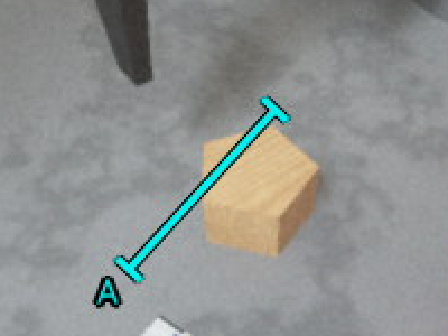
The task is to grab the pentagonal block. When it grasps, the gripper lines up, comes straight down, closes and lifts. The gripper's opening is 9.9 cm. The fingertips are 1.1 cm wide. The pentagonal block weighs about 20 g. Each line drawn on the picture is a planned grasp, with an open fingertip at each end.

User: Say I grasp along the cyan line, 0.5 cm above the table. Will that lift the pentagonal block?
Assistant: No.
